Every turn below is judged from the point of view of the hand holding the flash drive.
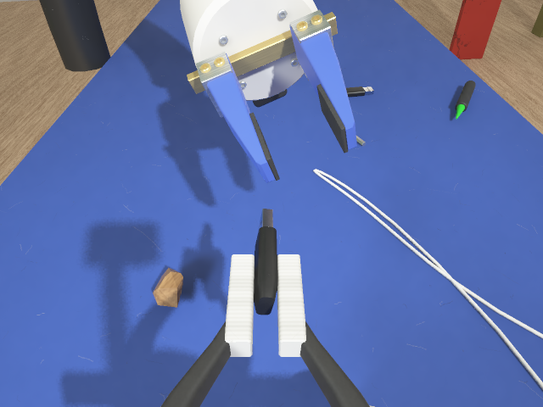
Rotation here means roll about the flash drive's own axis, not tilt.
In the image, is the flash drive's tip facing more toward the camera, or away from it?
away

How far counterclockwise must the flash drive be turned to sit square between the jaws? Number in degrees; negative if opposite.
10
